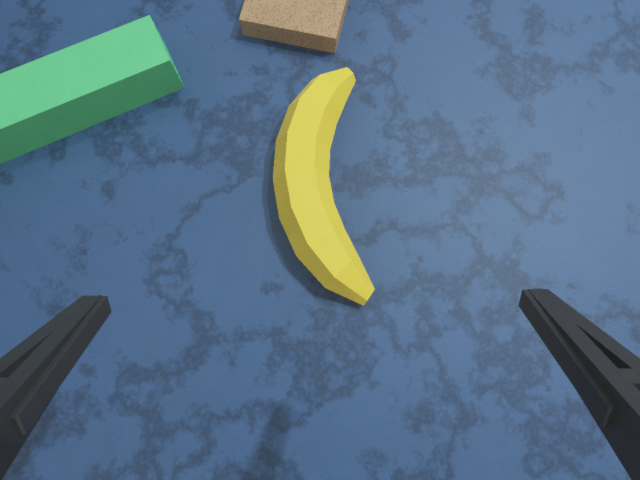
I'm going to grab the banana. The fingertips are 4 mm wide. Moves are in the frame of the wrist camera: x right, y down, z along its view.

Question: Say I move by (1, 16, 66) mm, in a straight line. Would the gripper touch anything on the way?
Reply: No.

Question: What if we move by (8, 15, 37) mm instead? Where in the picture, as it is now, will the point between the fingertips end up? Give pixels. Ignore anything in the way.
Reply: (342, 332)

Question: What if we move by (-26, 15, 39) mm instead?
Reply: (231, 332)
